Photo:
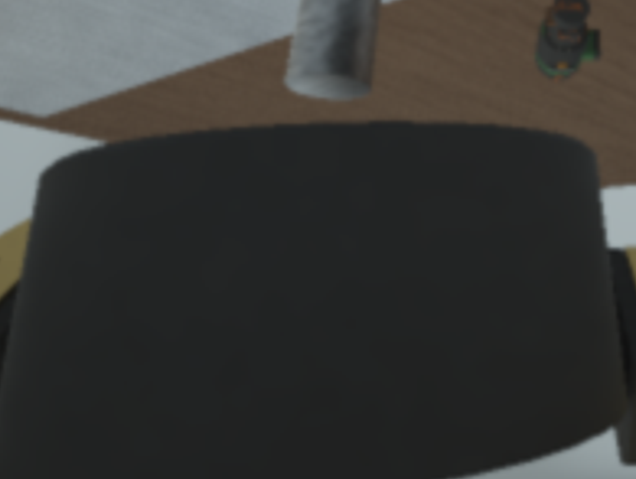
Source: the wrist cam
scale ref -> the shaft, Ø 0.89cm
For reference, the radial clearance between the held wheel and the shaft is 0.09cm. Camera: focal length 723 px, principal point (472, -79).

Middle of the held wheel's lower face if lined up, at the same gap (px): (317, 165)
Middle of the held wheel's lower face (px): (336, 167)
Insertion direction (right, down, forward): [0.04, -0.87, 0.50]

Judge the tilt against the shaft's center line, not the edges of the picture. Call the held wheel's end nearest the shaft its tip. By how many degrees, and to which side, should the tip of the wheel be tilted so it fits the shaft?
6° to the right

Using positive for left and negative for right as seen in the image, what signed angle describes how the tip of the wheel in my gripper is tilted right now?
6°
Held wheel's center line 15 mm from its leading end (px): (332, 339)
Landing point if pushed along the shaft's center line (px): (346, 88)

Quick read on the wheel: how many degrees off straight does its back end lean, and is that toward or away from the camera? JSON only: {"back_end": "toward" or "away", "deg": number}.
{"back_end": "away", "deg": 4}

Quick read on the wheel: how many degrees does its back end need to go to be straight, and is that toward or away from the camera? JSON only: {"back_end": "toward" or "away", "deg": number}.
{"back_end": "toward", "deg": 4}
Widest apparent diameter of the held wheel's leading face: 552 px
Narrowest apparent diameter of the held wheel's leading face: 73 px
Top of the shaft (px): (328, 86)
